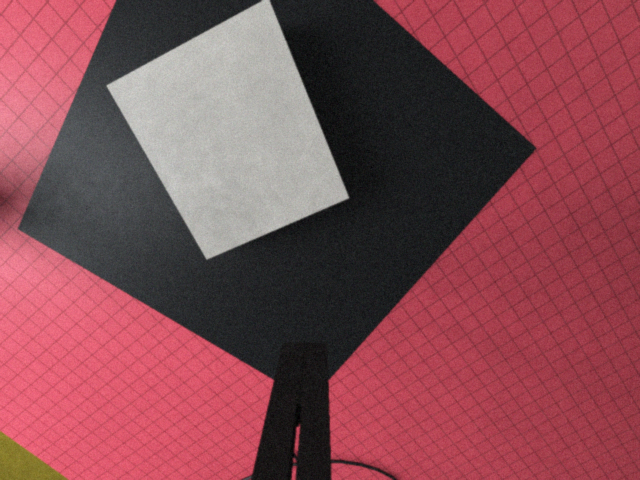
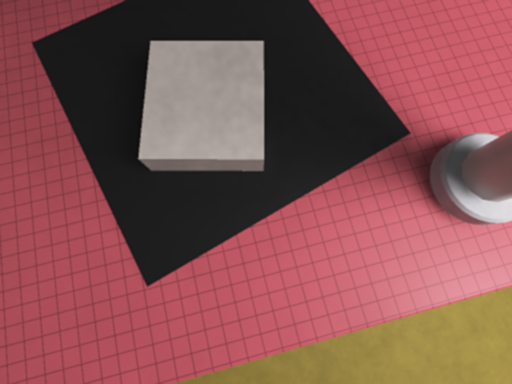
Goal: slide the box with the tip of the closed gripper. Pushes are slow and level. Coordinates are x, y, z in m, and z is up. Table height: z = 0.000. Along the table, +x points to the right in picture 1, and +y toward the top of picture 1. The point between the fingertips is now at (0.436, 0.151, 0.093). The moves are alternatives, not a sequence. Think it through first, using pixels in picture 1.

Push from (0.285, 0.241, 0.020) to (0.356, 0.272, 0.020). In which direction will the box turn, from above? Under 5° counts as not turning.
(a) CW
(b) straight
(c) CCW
Center of mass: (241, 146)
Path: (108, 179) to (198, 135)
Looking along the push, its line passes 0.019 m left of the center of mass.
Pushing on the left turns it clockwise.
Answer: a

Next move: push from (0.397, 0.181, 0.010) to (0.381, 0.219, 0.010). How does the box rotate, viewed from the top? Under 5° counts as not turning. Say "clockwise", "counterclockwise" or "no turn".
Center of mass: (241, 146)
Path: (265, 252) to (242, 207)
Looking along the push, its line passes 0.023 m left of the center of mass.
Pushing on the left turns it clockwise.
Answer: clockwise
